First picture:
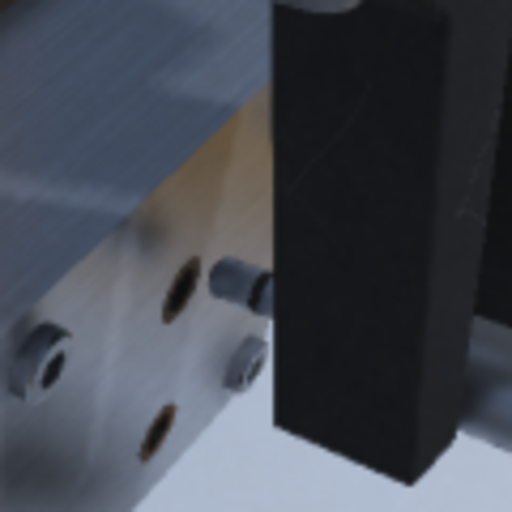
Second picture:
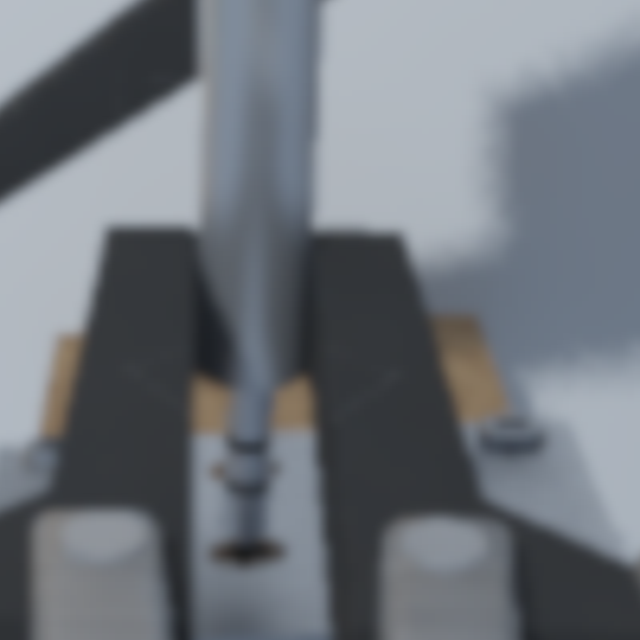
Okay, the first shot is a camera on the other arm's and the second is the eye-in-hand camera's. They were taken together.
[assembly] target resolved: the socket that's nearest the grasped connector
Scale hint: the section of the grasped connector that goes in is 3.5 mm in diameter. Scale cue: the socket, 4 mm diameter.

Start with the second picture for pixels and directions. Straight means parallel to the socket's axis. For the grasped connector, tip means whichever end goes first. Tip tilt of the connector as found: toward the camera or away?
As found, the tip is tilted 9.4° away from the camera.
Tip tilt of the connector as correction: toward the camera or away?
As correction, the tip should be tilted 9.4° toward the camera.
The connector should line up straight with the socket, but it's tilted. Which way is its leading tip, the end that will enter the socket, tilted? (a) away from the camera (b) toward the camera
a
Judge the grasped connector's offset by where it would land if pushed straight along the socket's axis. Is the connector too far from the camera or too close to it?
Too close to the camera, by 3.3 mm.
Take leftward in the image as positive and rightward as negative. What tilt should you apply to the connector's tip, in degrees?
-4.1°
